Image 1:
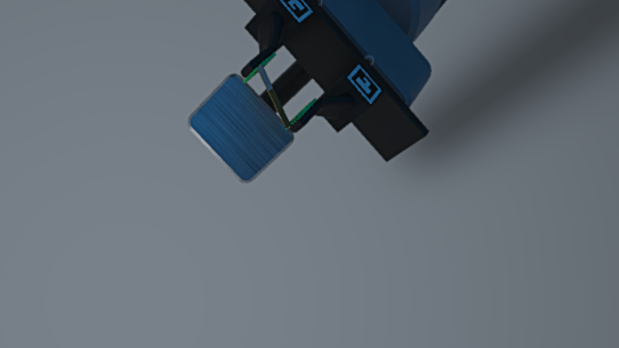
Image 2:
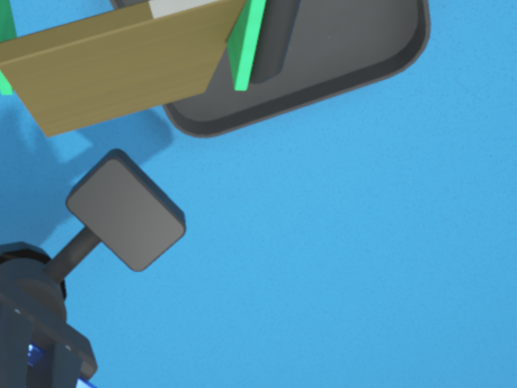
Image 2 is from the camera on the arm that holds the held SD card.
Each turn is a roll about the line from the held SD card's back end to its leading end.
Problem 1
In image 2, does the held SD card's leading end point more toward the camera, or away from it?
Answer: away
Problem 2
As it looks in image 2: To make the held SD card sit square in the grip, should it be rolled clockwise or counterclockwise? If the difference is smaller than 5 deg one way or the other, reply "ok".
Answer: clockwise
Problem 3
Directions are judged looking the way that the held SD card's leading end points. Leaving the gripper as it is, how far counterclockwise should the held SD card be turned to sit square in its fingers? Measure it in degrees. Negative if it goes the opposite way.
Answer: -15
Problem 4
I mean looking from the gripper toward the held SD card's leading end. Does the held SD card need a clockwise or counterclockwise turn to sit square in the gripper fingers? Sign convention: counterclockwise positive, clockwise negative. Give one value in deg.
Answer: -15
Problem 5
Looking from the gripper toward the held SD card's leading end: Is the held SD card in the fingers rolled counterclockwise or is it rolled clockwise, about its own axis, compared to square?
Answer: counterclockwise
